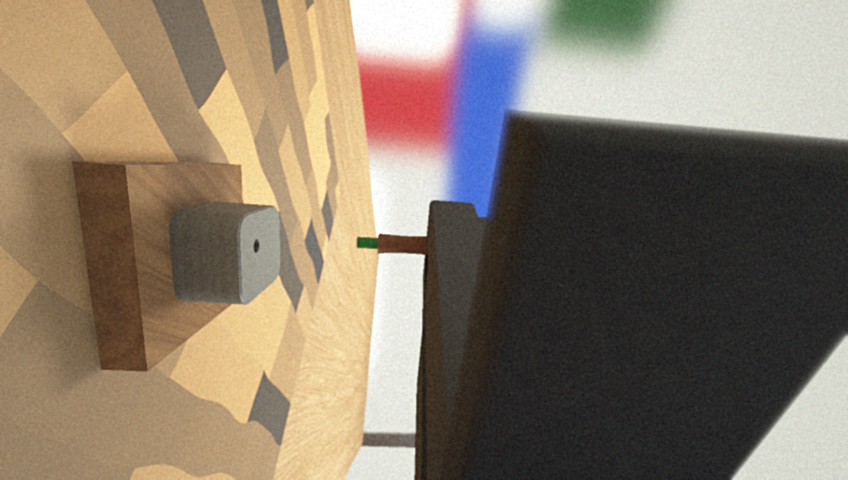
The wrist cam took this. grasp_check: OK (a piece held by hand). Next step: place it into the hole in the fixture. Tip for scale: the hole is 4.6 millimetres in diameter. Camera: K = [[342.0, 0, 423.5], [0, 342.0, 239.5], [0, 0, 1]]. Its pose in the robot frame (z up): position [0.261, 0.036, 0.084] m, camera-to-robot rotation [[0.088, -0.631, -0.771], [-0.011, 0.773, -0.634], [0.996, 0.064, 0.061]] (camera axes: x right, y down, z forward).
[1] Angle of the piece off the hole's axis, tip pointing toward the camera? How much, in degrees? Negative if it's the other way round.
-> 3
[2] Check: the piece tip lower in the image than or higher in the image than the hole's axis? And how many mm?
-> Higher, 3.4 mm
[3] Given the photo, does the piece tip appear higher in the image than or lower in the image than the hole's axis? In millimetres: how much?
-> Higher, 3.4 mm
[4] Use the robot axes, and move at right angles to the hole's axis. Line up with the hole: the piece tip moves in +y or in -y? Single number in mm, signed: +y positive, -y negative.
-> 5.5
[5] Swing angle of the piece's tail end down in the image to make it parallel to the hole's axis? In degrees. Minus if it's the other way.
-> 1
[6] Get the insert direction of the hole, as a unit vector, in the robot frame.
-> [0.00, 0.00, -1.00]
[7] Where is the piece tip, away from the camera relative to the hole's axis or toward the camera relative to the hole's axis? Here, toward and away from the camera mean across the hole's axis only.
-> Away
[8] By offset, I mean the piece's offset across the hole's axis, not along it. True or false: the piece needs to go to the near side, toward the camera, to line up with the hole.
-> True
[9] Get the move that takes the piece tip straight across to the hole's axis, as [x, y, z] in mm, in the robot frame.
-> [1.5, 5.5, 0.0]
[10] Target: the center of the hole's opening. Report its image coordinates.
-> (256, 245)
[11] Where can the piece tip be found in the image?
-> (356, 242)
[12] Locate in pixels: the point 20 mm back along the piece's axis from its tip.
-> (411, 244)
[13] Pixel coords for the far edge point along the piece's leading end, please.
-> (357, 242)
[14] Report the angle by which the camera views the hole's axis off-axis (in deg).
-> 68 degrees
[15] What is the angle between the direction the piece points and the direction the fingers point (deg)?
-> 94 degrees
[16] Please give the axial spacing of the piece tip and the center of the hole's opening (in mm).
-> 33.7 mm
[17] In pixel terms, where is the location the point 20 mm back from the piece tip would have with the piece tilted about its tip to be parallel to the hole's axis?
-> (411, 245)
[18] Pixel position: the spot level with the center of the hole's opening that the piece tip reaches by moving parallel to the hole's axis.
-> (262, 236)
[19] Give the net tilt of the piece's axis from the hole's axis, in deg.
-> 3 degrees
